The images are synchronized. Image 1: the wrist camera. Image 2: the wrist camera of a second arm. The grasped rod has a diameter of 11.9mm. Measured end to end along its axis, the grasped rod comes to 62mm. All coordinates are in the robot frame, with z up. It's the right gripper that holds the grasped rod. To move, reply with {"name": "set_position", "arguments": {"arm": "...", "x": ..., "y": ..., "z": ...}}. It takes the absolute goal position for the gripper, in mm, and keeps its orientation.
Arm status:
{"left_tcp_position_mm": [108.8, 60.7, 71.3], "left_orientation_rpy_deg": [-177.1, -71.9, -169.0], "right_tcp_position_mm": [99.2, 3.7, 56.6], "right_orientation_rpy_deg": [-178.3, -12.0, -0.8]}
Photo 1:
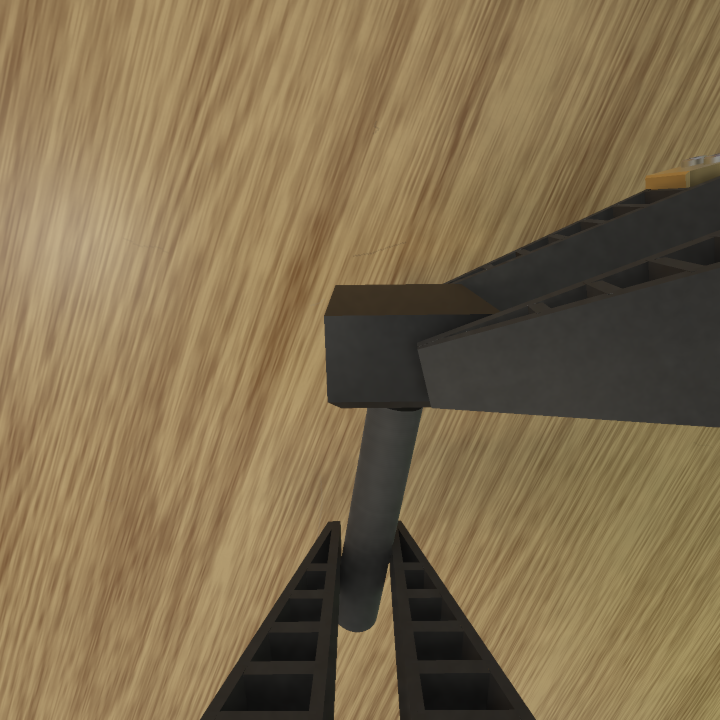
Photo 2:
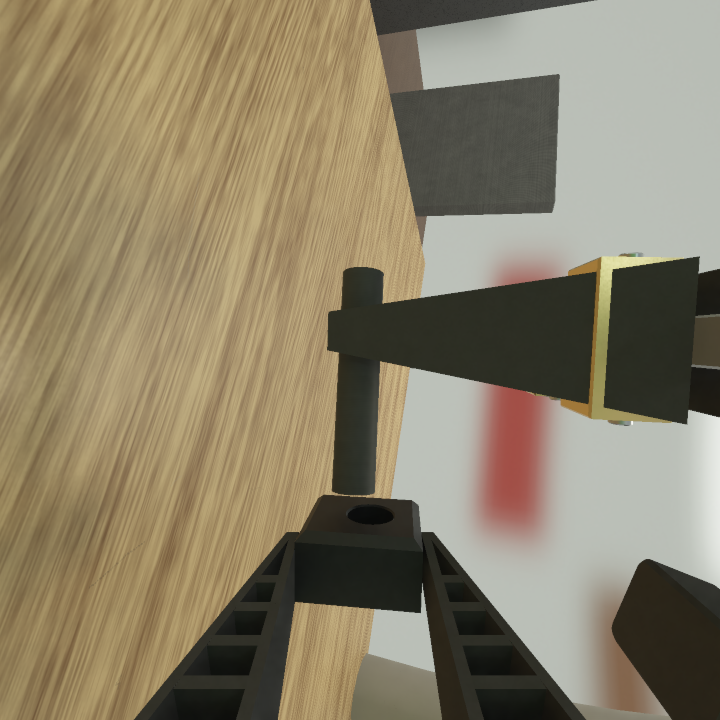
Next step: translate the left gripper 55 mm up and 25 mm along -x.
{"name": "set_position", "arguments": {"arm": "left", "x": 83.8, "y": 60.7, "z": 126.3}}

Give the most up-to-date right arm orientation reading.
[-178.3, -12.0, -0.8]
